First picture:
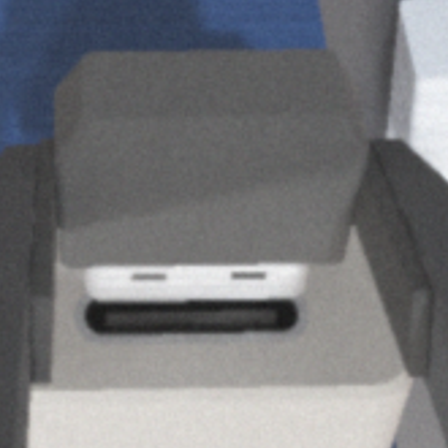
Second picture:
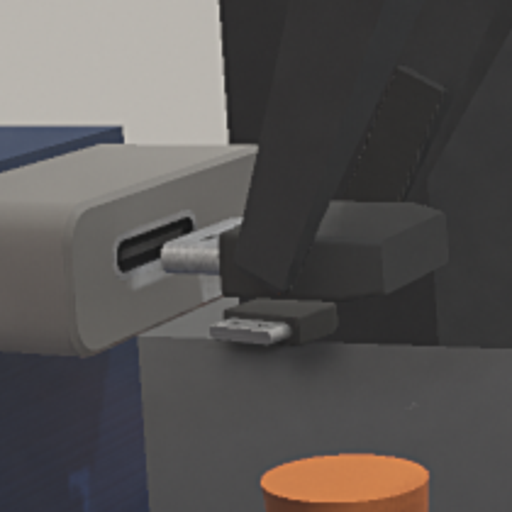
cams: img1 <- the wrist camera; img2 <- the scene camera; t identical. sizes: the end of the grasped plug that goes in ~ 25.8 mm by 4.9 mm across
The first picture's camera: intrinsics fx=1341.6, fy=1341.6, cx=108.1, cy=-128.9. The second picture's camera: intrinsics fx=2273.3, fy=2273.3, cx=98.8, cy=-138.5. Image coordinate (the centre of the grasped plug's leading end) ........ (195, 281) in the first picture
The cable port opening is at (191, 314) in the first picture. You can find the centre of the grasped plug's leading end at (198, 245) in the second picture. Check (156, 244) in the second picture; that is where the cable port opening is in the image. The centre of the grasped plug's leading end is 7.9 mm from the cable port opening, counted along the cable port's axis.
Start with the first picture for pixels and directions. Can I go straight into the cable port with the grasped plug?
Yes. It's lined up and straight, so guide it straight in.

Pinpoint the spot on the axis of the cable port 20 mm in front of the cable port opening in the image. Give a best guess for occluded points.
(199, 224)

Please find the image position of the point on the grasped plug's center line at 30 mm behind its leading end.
(208, 130)

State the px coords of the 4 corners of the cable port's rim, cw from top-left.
(85, 296), (295, 293), (300, 332), (85, 336)

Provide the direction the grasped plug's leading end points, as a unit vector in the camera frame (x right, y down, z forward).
[0.00, 0.73, 0.69]

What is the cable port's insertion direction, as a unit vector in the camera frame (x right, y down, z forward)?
[0.00, 0.73, 0.69]

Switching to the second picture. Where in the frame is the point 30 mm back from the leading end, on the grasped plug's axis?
(368, 250)

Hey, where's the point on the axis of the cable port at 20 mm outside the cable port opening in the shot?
(265, 247)

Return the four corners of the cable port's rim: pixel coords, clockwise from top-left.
(115, 242), (192, 214), (194, 245), (117, 275)

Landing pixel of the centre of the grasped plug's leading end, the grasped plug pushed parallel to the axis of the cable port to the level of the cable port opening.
(155, 243)

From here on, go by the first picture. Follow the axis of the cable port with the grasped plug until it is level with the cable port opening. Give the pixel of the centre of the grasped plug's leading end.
(192, 314)
